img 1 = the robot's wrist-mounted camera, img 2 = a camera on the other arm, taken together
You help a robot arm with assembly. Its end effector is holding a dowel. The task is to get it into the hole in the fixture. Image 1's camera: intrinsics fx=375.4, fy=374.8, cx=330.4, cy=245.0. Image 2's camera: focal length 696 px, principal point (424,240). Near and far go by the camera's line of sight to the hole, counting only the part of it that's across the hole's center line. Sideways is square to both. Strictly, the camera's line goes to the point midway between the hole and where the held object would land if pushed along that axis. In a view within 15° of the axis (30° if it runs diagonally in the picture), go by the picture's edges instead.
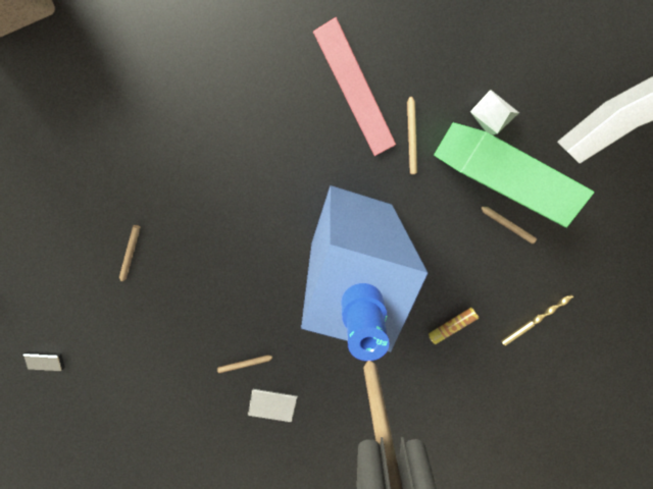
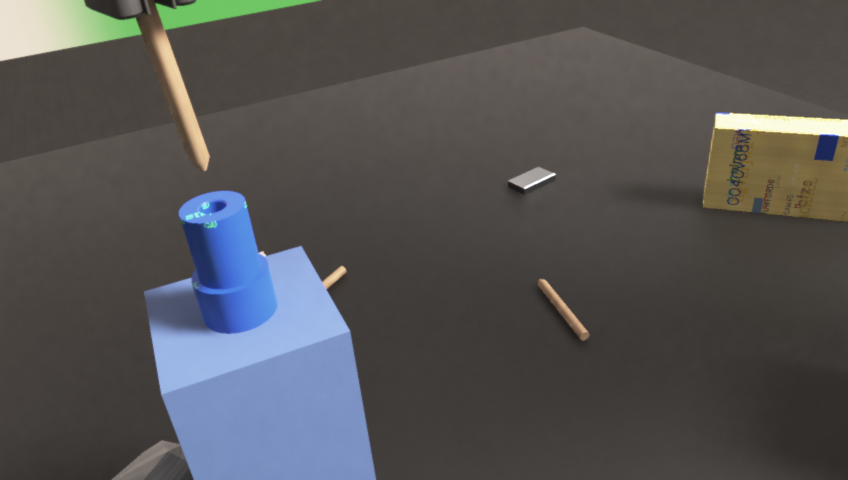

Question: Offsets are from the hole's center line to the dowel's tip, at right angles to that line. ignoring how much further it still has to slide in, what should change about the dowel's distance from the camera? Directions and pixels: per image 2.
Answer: make it closer

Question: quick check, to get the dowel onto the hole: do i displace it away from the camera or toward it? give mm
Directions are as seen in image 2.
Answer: toward the camera, 1.0 mm

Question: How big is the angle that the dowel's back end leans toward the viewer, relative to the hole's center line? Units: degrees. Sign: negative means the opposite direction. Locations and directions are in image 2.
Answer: -3.4

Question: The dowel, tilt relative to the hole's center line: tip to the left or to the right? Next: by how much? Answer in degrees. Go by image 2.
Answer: Right, 4.3°

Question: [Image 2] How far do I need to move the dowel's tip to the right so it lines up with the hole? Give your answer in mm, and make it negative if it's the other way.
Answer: -0.3
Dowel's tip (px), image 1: (369,362)
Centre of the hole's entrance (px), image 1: (368,344)
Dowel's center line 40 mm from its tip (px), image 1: (388,460)
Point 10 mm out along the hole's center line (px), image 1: (371,360)
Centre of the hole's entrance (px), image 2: (212,206)
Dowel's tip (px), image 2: (203,170)
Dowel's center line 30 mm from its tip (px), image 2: (161,54)
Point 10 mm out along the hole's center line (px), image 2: (202,172)
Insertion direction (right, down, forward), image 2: [0.08, 0.85, 0.53]
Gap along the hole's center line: 10.0 mm
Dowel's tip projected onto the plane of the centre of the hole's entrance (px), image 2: (212,204)
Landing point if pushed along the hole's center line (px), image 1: (367,346)

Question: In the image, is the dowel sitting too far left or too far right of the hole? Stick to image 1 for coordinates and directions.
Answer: Left

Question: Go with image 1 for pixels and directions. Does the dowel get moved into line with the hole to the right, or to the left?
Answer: right
